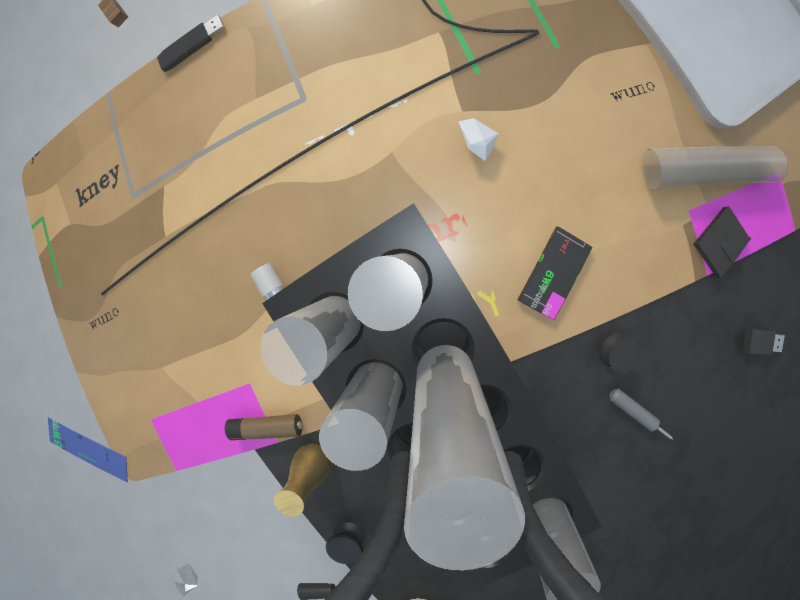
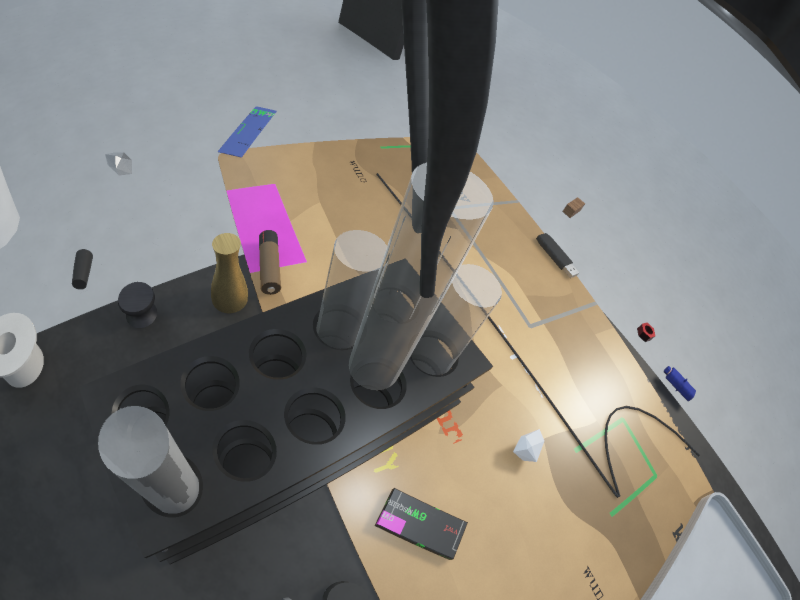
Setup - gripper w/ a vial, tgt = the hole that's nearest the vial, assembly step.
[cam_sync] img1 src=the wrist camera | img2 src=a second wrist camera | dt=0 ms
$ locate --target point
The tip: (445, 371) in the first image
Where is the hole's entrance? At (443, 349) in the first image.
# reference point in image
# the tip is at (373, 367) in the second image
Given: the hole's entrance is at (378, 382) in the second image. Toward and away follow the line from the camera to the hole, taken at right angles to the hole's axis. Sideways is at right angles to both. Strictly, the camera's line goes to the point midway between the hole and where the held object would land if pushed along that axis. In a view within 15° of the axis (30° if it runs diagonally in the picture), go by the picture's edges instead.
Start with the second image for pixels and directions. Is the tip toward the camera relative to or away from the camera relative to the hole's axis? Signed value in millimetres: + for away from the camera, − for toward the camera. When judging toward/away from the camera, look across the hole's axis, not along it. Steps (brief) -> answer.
The second image: tip at (373, 367), hole at (378, 382)
The first image: tip at (445, 371), hole at (443, 349)
Let g be the gap along the axis, d the offset away from the second image's camera, and s the offset to the right in the second image
s ≈ -5.3 mm
In the second image it looks 5.2 mm out along the axis: 0.49 g + 0.87 d + 0.02 s = 5.2
In the first image it looks 0.3 mm across the axis (right is positive): -0.88 d + 0.48 s = 0.3
Solving: g = 16.6 mm, d = -3.2 mm
Answer: -3.2

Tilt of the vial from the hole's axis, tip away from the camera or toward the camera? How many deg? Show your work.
If it were straight, the vial would be seen about 31° from end-on
It's seen about 29° from end-on
Its rear end leans 31 - 29 = 2° toward the camera, so its tip points away from the camera
Answer: 2° away
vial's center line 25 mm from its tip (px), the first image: (447, 391)
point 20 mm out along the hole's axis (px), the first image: (443, 360)
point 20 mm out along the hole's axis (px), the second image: (388, 363)
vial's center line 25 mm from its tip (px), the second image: (385, 341)
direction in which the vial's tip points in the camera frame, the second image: [-0.24, 0.57, 0.79]
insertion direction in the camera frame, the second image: [-0.25, 0.59, 0.77]
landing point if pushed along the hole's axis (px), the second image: (366, 382)
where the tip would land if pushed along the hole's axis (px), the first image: (444, 362)
